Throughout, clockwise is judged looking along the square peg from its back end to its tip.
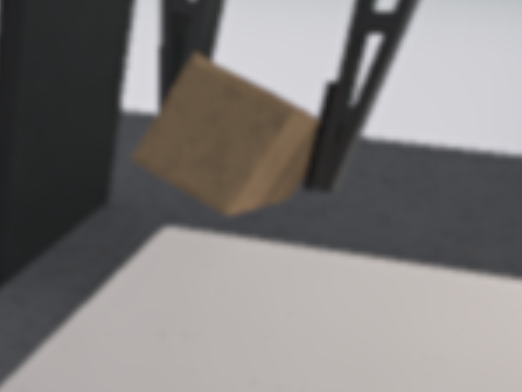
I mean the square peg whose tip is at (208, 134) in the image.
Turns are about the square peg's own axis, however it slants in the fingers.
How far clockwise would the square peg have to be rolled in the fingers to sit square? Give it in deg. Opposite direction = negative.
+22
